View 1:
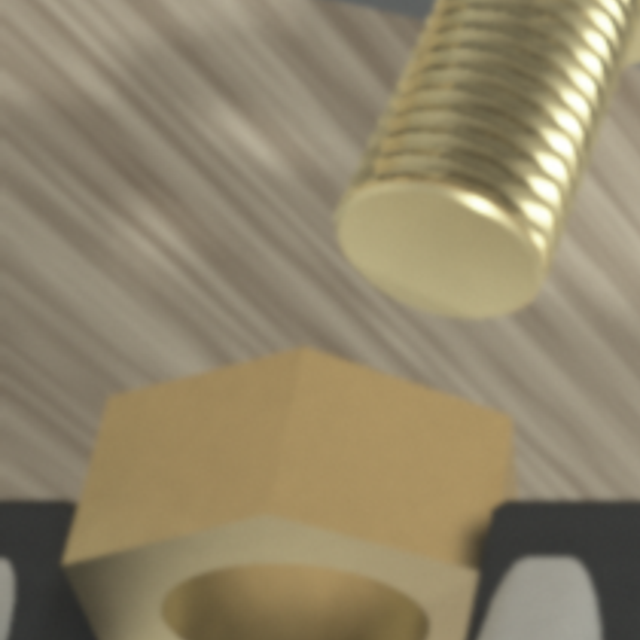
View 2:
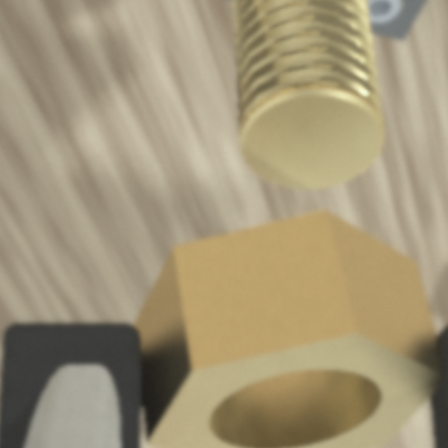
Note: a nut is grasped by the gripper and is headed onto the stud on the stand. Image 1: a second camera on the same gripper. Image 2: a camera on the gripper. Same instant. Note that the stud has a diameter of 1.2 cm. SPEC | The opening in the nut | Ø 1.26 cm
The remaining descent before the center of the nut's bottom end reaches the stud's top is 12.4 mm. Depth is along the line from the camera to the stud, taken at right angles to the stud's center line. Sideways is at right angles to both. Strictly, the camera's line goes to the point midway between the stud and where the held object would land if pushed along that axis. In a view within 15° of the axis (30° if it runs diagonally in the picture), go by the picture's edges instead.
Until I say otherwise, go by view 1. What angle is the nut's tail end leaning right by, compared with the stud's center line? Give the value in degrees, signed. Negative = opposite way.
+10

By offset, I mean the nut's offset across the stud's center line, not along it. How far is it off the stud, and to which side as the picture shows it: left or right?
1 mm to the left

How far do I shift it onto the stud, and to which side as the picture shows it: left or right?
1 mm to the right

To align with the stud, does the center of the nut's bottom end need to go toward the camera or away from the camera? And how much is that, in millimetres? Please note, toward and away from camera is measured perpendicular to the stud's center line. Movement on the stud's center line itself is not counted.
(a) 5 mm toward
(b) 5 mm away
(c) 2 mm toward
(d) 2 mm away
a

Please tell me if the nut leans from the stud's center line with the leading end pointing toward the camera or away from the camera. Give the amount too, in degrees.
Toward, 1°
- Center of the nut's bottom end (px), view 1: x=330, y=457
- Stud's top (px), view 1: x=439, y=256
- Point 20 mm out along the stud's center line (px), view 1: x=322, y=536
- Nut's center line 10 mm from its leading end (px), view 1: x=299, y=617
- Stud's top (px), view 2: x=311, y=144
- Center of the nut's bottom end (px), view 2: x=271, y=291
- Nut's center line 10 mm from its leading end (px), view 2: x=295, y=409
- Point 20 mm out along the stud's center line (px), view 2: x=328, y=349
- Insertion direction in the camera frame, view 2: [0.00, -0.77, 0.63]
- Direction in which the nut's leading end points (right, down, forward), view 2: [-0.13, -0.83, 0.55]
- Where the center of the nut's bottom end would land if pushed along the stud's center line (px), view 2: x=265, y=171
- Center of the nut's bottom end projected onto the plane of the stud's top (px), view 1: x=400, y=294

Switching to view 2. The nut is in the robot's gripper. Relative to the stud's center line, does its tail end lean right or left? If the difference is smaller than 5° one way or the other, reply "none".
Right

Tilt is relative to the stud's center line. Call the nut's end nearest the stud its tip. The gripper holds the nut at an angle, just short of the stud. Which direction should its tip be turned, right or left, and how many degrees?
Right, 7 degrees
